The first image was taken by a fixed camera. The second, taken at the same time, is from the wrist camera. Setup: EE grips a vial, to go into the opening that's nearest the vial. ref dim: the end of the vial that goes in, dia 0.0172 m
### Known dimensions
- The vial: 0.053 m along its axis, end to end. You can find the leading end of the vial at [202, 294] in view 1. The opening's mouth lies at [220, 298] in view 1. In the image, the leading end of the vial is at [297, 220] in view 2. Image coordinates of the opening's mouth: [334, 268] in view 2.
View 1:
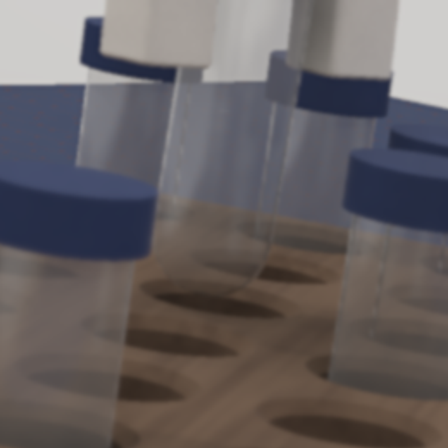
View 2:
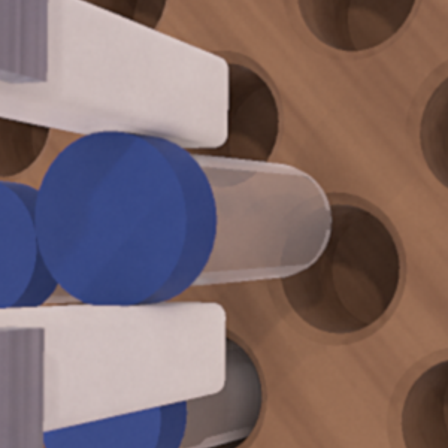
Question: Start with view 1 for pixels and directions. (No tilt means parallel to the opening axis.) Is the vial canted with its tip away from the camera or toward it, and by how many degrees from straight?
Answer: Tip toward the camera, 2°

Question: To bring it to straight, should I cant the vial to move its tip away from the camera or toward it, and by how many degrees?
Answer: Tip away from the camera, 2°

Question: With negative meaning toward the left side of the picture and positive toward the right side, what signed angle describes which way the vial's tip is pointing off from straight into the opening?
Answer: -2°

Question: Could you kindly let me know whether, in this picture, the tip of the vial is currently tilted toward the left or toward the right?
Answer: The tip is tilted toward the left.

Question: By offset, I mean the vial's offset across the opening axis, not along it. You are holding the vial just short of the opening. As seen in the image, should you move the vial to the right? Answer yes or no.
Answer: Yes

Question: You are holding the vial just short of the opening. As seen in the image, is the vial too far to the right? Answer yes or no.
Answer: No

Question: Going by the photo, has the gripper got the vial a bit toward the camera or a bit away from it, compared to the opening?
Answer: A bit toward the camera, 8.9 mm.

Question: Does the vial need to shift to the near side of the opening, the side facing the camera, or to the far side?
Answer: far
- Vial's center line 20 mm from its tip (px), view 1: [224, 158]
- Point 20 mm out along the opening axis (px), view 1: [239, 165]
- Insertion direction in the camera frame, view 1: [-0.17, 0.95, 0.25]
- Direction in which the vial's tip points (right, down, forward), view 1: [-0.19, 0.96, 0.22]
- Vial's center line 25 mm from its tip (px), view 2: [223, 220]
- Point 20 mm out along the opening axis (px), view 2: [279, 268]
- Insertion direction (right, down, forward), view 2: [0.38, 0.00, 0.92]
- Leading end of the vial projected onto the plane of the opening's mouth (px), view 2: [303, 221]
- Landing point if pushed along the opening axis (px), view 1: [200, 307]
